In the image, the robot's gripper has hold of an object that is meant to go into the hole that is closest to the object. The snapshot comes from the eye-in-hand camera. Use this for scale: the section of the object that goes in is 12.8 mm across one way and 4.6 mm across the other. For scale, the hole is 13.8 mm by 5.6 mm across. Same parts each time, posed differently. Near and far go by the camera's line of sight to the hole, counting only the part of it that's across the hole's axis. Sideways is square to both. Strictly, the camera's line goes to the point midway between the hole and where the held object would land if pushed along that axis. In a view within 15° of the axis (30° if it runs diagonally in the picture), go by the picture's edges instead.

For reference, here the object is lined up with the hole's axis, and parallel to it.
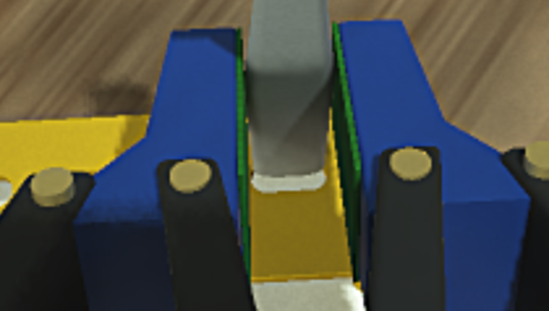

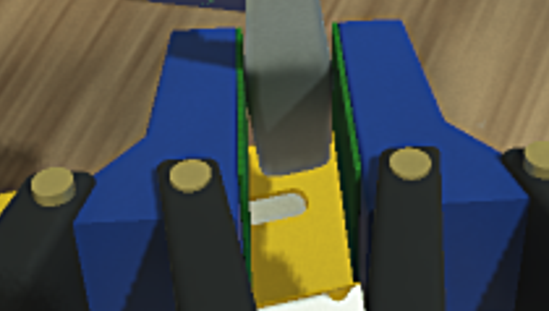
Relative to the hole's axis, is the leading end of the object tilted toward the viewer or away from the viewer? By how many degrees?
5 deg away

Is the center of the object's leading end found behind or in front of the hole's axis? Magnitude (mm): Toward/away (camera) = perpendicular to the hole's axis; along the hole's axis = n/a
0.9 mm behind

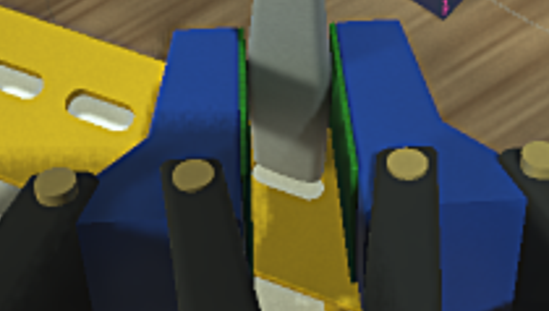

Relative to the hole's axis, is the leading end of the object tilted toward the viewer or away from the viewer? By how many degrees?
0 deg

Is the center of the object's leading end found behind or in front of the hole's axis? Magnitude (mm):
0.0 mm

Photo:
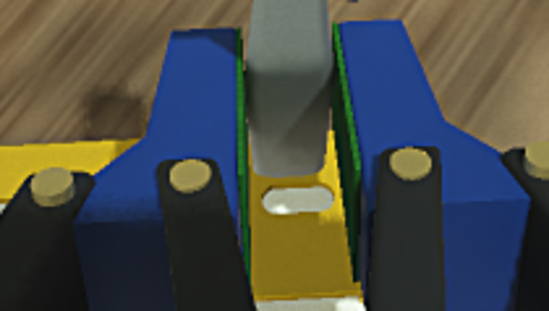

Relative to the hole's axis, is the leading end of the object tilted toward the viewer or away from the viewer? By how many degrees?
0 deg

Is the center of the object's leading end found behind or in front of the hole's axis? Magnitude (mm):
1.4 mm behind

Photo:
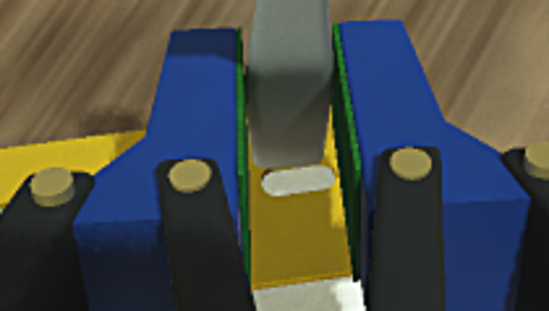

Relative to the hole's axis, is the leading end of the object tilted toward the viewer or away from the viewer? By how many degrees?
3 deg away

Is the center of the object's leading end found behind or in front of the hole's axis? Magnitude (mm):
1.7 mm behind

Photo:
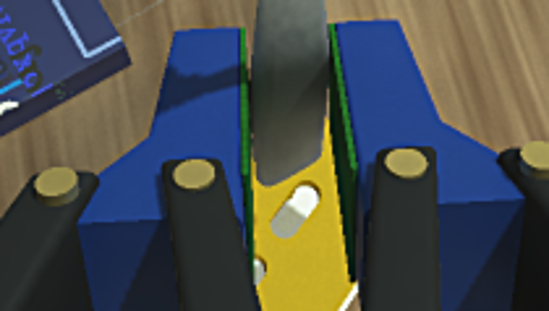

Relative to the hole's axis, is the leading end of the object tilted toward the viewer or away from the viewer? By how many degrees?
7 deg away

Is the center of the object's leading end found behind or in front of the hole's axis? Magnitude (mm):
3.4 mm in front

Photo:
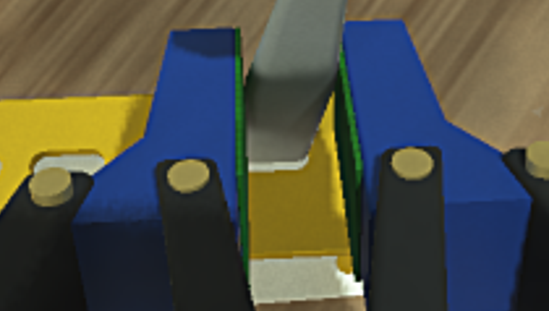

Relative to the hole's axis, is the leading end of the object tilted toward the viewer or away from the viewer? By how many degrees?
4 deg away

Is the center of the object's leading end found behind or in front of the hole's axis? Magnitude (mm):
1.6 mm in front

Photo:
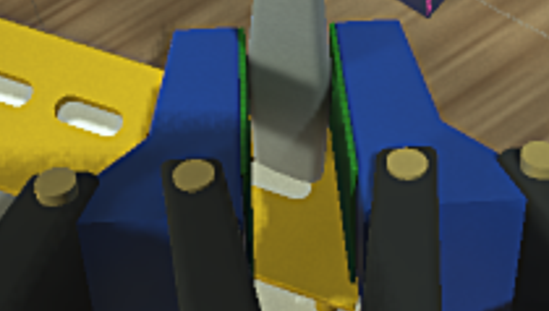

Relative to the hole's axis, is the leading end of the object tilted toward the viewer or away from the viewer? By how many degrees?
0 deg

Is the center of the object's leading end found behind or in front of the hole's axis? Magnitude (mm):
0.6 mm in front
